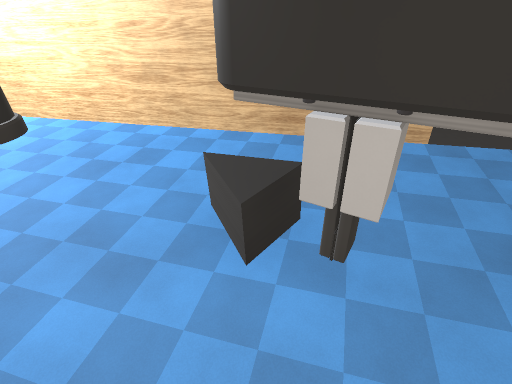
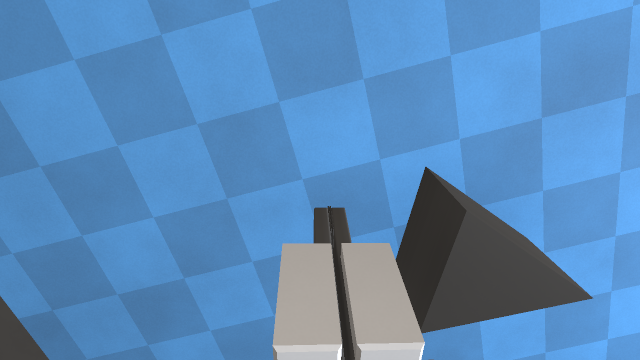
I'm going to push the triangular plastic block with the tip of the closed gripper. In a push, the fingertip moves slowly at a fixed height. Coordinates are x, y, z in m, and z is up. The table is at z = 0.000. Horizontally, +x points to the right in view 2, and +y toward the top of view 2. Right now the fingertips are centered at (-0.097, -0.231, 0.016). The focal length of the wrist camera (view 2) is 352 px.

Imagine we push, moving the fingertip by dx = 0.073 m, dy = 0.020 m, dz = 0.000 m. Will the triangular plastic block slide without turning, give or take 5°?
No
